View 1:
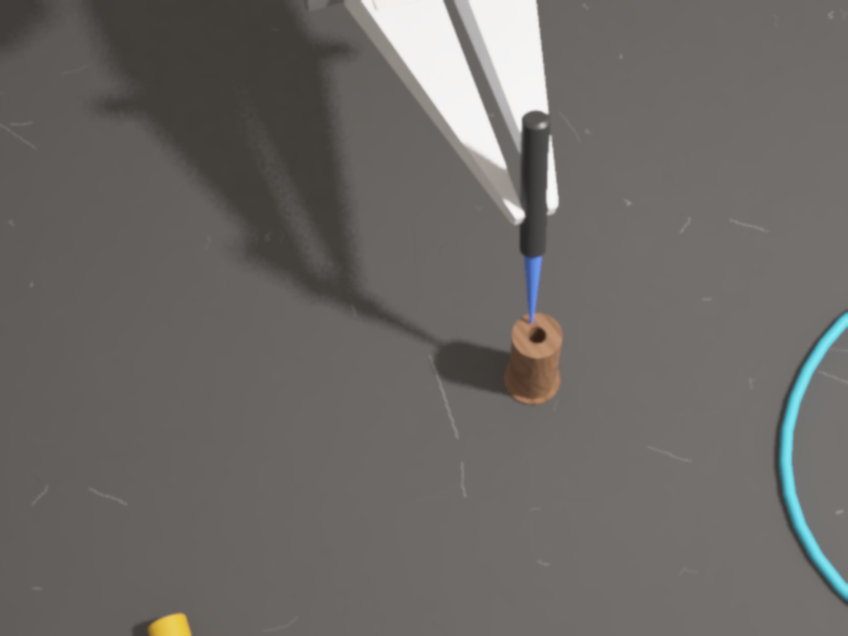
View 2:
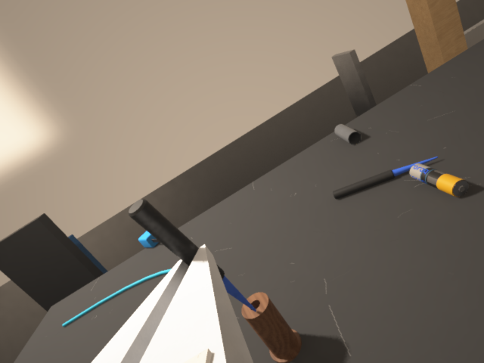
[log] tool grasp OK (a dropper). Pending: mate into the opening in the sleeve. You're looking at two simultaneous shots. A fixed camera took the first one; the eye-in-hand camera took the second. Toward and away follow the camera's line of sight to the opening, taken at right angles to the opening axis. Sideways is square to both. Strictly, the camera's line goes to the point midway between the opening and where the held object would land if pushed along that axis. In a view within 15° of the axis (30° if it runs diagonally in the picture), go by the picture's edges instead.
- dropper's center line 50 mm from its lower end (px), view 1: (533, 231)

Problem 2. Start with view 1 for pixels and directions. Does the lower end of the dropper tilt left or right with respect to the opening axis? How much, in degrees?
right, 3°

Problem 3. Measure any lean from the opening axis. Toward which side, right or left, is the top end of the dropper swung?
left
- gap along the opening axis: 0.9 mm
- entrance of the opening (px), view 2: (254, 305)

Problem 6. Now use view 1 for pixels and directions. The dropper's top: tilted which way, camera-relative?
Away from the camera.

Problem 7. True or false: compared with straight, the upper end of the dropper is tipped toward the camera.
False
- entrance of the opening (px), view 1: (537, 335)
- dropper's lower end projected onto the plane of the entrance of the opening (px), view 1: (531, 323)
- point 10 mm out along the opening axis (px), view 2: (246, 294)
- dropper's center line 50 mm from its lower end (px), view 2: (207, 268)
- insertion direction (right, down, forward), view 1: [0.04, 0.45, 0.89]
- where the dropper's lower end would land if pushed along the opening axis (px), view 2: (256, 311)
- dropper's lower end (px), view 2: (255, 310)
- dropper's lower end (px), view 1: (531, 322)

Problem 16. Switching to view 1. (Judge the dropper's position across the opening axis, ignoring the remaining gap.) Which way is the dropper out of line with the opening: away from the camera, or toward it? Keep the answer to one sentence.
It is out of line away from the camera.

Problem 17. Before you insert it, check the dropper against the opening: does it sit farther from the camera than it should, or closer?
Farther

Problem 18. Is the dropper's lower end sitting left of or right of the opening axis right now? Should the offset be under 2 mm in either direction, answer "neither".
left

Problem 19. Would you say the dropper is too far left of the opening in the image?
Yes
